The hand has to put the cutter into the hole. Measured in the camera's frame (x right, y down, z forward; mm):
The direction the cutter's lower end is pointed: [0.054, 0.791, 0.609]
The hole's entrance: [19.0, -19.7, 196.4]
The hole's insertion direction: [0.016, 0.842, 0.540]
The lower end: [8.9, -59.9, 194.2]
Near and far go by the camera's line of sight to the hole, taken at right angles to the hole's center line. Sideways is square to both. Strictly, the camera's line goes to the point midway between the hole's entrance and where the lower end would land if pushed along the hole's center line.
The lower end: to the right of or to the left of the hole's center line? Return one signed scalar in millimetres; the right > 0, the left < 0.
-11

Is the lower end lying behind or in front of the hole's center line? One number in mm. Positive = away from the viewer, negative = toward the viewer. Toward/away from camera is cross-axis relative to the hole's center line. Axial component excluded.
19

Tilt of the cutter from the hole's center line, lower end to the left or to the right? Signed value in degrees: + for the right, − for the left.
2

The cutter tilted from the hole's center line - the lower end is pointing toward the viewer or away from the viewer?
Away
